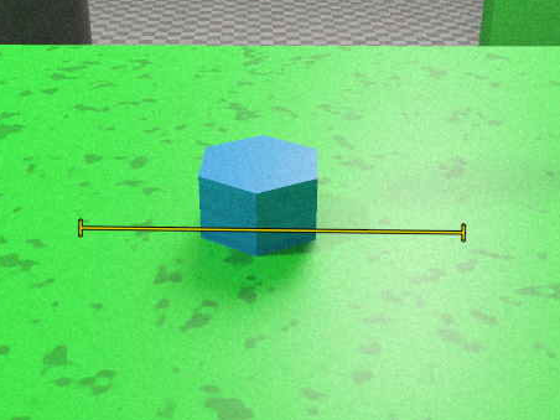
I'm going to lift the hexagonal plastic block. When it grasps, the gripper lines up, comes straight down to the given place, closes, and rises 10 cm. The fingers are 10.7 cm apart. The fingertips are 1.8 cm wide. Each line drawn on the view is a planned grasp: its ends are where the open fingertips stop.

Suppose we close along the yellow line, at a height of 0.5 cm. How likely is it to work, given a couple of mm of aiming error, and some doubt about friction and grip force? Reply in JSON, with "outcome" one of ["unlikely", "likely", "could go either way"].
{"outcome": "likely"}
